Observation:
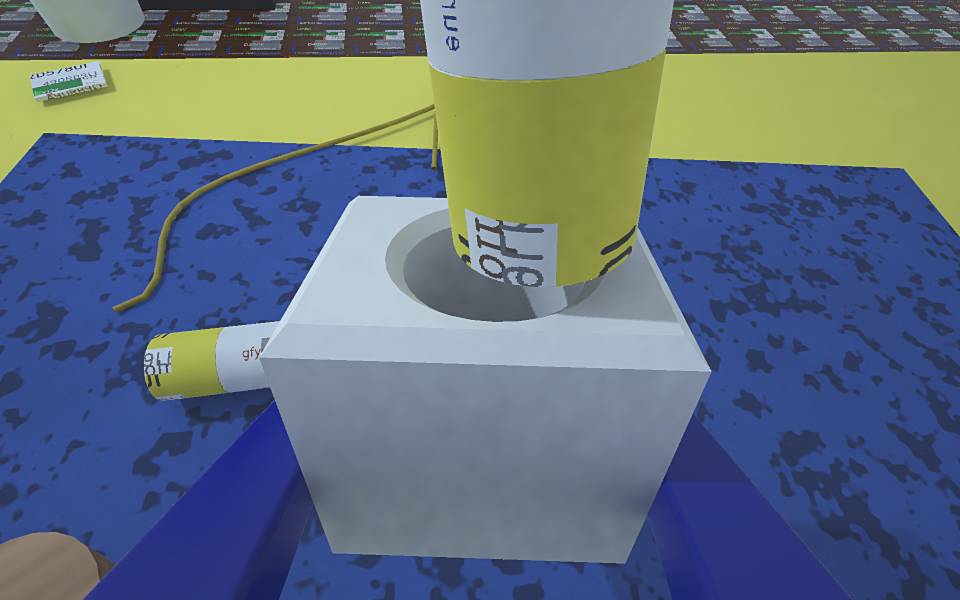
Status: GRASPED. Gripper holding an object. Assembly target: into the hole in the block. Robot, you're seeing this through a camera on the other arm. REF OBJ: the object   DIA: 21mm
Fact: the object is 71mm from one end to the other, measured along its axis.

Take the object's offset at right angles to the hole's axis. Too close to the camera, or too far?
Too close.

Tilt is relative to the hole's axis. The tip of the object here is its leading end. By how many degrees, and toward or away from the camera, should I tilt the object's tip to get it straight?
3 degrees, toward the camera.

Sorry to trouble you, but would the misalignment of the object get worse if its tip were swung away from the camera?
Yes

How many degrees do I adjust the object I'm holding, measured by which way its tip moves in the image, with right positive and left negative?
-5°

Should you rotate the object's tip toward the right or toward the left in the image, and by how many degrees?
Toward the left, 5°

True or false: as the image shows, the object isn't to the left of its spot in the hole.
True
